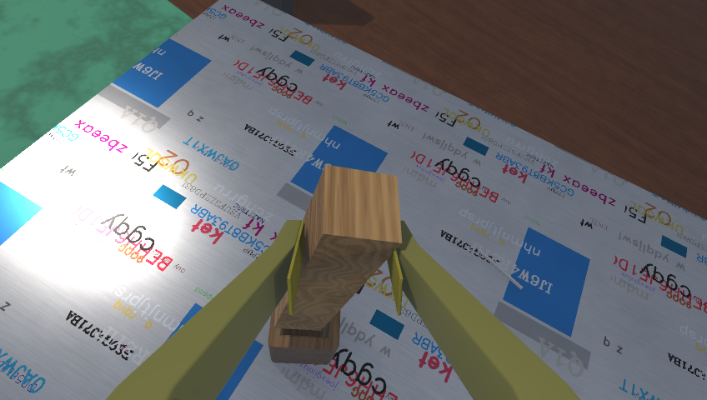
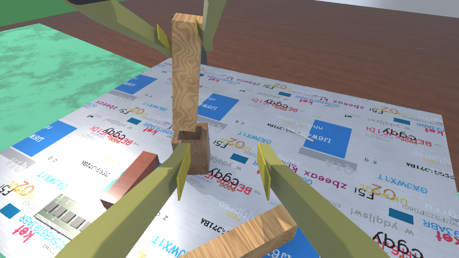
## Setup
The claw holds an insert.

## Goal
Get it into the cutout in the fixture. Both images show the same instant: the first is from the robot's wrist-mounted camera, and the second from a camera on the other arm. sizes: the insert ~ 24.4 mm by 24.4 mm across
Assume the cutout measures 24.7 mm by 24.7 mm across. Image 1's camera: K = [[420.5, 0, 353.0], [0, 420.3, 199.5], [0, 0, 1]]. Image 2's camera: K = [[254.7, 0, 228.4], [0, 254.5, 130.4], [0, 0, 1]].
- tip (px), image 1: x=298, y=305
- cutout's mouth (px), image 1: x=306, y=312
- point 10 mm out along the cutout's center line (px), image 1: x=307, y=307
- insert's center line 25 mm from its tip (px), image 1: x=307, y=291
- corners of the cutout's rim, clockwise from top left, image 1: x=286, y=289, x=329, y=292, x=327, y=336, x=281, y=334
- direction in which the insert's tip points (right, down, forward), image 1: [-0.28, 0.49, 0.82]
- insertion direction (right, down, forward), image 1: [-0.14, 0.49, 0.86]
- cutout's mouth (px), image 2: x=190, y=132
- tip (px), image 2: x=185, y=124
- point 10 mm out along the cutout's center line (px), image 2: x=189, y=125
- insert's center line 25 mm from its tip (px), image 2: x=185, y=105
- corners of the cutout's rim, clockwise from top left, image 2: x=181, y=126, x=202, y=125, x=199, y=139, x=177, y=139
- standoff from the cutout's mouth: 11.2 mm
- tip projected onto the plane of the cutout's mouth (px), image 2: x=186, y=132
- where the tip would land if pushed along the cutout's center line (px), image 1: x=298, y=311

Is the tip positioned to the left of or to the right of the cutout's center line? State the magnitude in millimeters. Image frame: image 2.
left, 4.2 mm

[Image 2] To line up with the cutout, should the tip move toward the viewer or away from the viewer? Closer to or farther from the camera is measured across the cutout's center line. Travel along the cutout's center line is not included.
toward

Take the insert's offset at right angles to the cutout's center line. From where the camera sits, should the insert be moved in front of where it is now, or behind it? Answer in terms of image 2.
in front

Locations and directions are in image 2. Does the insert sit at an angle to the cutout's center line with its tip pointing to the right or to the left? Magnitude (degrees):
left, 8 deg

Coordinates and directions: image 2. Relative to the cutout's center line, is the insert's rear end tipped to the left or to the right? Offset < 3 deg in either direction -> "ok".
right
